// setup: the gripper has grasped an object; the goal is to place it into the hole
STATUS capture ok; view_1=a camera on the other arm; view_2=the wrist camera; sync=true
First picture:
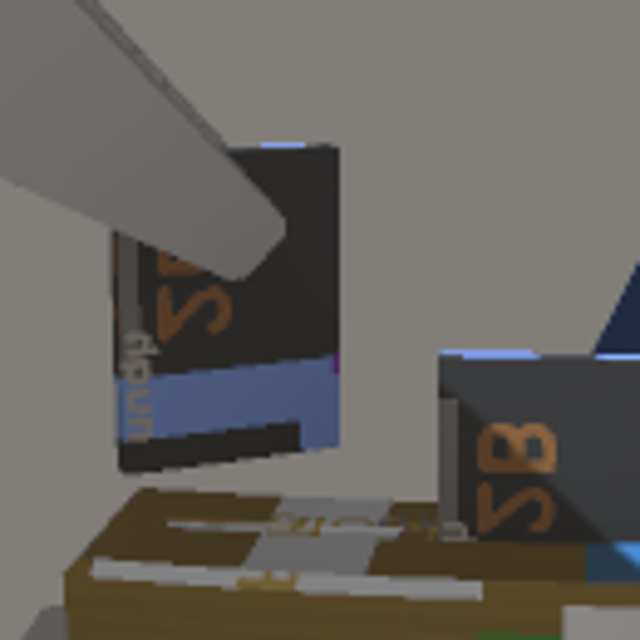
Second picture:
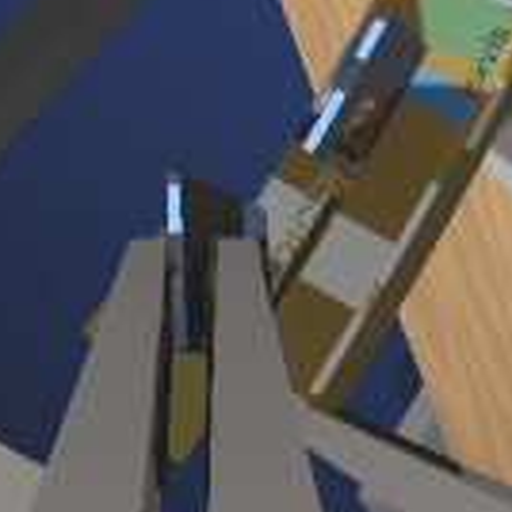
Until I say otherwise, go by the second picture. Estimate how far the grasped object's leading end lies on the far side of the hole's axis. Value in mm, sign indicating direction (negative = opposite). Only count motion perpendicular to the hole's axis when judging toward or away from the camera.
0.7
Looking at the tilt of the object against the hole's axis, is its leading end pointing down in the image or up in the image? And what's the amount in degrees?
0 degrees
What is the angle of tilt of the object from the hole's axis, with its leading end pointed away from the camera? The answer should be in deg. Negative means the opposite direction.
0
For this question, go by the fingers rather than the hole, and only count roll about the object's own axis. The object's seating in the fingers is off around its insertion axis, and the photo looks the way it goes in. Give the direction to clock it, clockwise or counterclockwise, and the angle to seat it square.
clockwise, 3°
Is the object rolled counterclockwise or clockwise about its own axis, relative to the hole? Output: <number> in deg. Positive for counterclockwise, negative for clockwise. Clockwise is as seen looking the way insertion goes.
36
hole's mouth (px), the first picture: [279, 527]
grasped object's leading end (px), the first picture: [231, 459]
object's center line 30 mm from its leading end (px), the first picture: [226, 168]
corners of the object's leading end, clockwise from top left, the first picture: [117, 471], [330, 442], [340, 447], [125, 476]
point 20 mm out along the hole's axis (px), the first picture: [275, 340]
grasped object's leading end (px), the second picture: [265, 286]
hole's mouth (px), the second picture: [295, 264]
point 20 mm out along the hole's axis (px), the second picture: [247, 247]
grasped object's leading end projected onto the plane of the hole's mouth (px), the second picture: [281, 290]
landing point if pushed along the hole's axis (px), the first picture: [233, 526]
